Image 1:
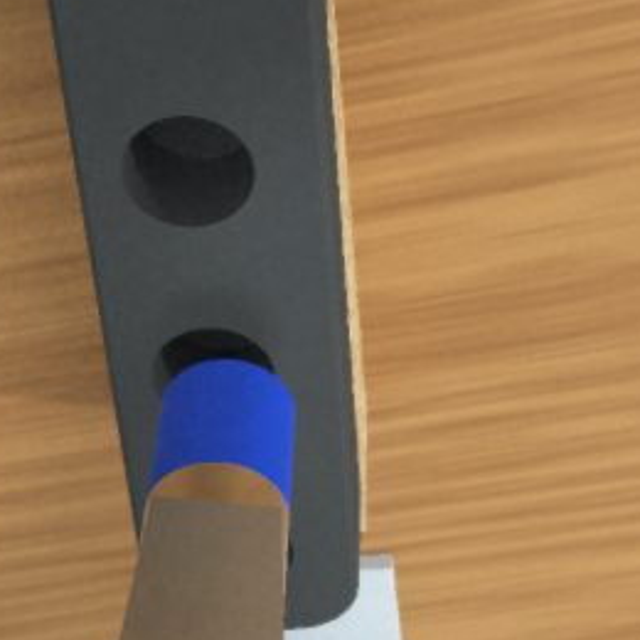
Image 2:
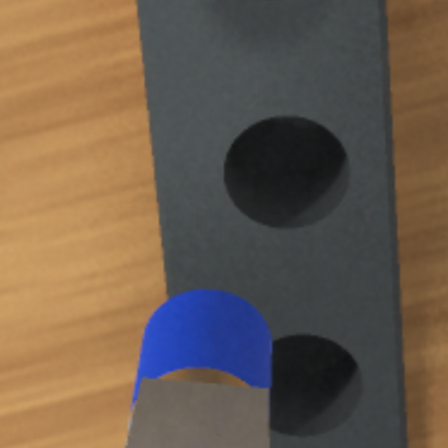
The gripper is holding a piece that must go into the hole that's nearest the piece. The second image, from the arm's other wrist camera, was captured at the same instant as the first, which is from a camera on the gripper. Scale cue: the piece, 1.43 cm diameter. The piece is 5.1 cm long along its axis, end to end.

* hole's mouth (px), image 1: [187, 172]
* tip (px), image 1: [228, 408]
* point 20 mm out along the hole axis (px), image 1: [172, 266]
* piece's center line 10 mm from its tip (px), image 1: [221, 475]
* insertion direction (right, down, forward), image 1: [0.00, -0.52, 0.85]
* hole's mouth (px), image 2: [286, 173]
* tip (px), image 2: [207, 343]
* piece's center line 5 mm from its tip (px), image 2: [204, 368]
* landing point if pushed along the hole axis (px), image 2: [225, 167]
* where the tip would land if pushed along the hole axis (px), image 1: [252, 179]

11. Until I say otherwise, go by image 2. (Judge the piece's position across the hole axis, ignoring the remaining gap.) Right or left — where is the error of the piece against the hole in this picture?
Left

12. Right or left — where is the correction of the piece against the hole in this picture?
Right

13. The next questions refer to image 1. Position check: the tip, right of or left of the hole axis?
right
